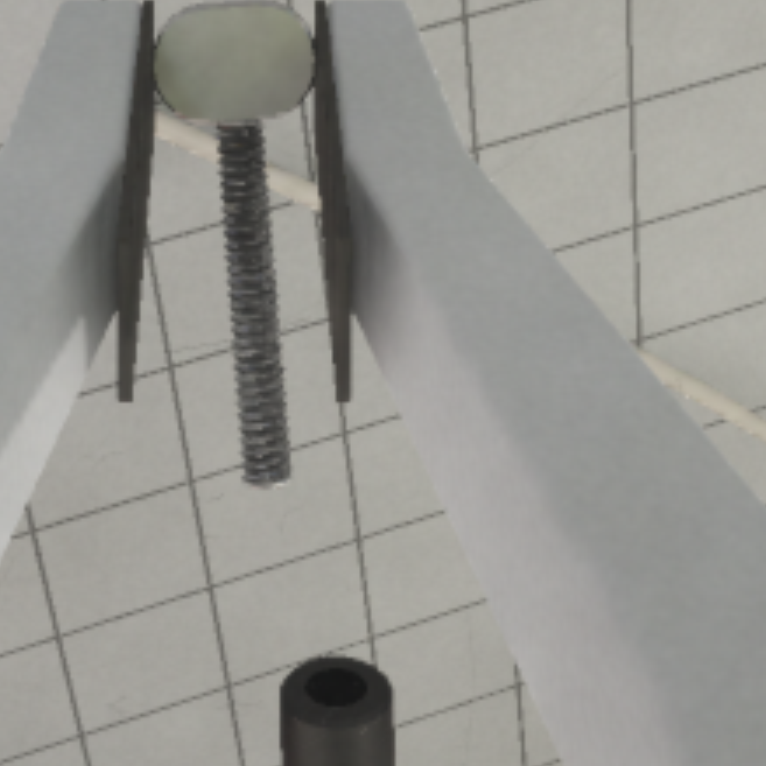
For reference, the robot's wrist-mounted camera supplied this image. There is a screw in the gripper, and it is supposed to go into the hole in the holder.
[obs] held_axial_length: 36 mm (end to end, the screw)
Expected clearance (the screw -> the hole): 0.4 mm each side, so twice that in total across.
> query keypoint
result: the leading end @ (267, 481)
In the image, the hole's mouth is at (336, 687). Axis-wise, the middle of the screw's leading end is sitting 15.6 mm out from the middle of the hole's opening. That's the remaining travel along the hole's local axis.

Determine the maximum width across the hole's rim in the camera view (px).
62 px
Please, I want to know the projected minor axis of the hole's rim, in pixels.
38 px
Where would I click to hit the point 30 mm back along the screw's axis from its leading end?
(236, 82)
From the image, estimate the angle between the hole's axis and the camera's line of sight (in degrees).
57.0°
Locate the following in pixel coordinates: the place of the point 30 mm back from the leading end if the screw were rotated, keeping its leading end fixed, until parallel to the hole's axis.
(256, 97)
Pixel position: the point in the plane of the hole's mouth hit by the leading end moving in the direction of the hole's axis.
(273, 677)
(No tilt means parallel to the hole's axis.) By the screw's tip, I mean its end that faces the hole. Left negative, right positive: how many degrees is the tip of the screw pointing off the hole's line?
3.1°
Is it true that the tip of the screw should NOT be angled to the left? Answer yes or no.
no
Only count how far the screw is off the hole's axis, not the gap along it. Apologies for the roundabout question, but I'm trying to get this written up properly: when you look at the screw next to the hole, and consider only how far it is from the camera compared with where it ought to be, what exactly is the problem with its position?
It's too far from the camera
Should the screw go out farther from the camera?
No
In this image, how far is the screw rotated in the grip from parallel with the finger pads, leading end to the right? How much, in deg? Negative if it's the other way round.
+4.6
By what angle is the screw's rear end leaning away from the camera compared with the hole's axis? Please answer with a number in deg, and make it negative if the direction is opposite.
+9.9
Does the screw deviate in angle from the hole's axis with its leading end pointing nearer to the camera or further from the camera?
nearer
